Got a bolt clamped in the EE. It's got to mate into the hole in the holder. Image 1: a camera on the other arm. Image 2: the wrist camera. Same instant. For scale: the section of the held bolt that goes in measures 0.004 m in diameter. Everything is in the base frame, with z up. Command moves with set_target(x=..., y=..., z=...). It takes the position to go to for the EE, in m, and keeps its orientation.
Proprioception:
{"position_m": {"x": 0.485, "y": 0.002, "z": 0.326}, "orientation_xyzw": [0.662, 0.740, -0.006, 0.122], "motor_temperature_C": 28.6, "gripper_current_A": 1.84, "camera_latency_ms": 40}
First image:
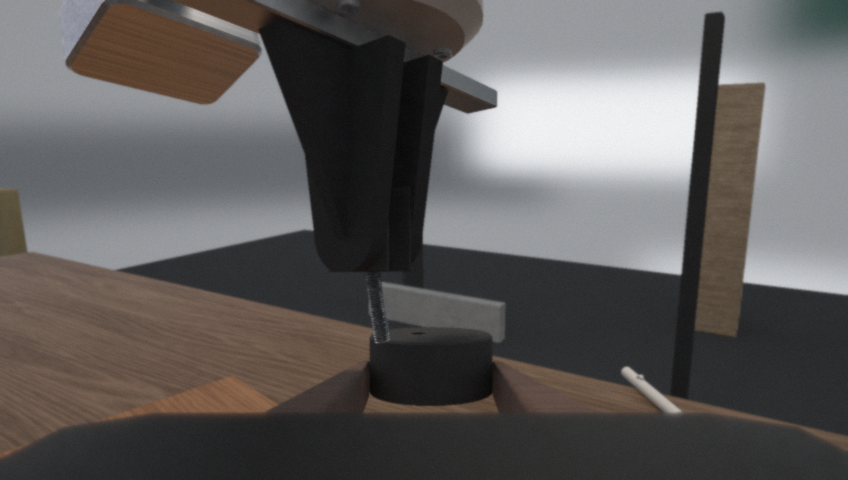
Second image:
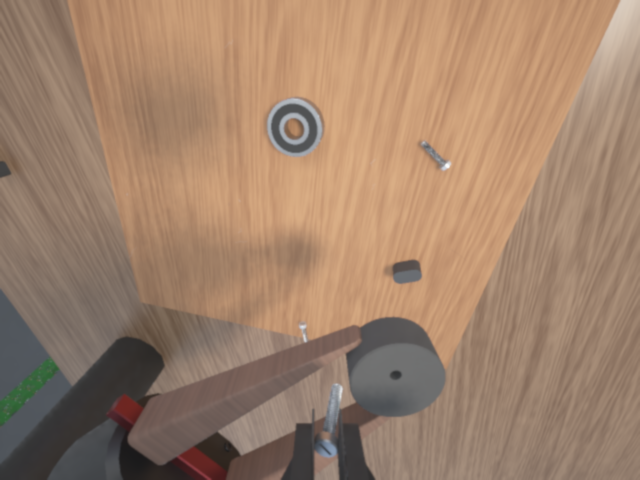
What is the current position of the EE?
{"x": 0.485, "y": 0.002, "z": 0.326}
